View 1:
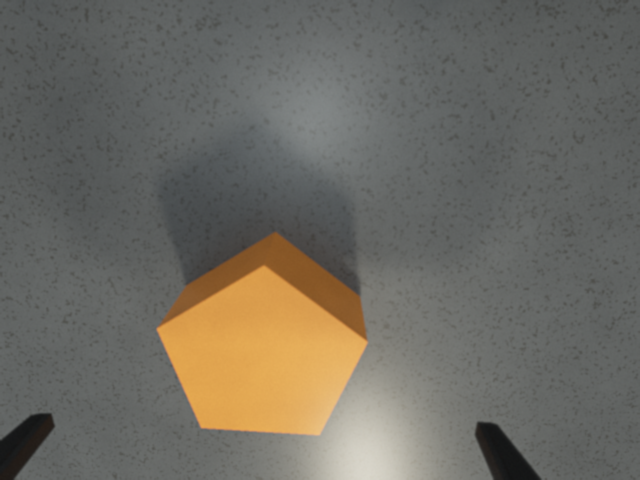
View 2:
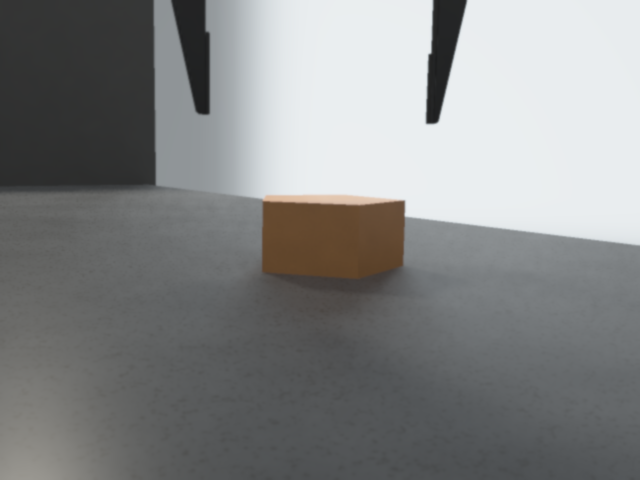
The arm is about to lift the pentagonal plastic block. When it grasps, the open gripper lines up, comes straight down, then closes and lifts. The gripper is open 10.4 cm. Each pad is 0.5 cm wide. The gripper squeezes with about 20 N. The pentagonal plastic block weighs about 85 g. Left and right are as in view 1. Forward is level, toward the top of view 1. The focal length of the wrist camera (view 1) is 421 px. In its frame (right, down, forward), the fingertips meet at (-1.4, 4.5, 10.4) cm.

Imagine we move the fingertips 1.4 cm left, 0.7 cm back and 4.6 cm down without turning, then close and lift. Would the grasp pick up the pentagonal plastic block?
Yes

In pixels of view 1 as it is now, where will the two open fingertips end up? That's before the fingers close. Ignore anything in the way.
(97, 337) and (388, 342)

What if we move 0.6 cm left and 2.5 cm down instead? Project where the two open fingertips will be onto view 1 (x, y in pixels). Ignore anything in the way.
(85, 357) and (429, 364)

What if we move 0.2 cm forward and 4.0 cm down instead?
(124, 326) and (436, 332)

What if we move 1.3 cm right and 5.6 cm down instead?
(178, 306) and (458, 311)

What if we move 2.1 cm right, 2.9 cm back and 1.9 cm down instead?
(178, 448) and (511, 455)
